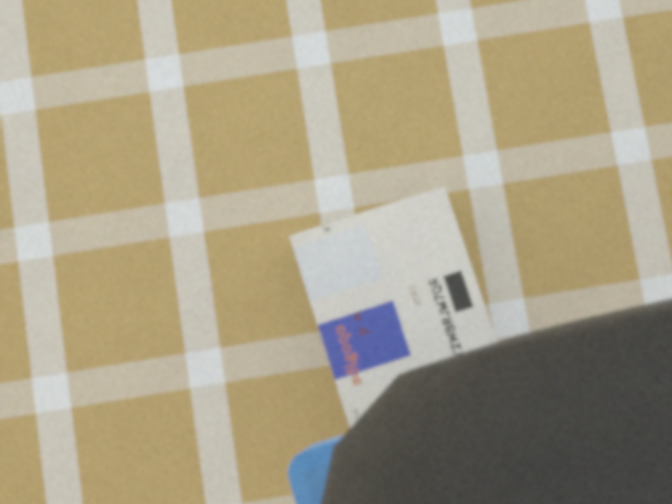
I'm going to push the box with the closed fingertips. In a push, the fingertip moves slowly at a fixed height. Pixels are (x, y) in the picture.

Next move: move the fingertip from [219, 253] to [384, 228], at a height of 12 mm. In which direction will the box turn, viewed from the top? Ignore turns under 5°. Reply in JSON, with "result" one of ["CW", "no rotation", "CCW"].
{"result": "CW"}
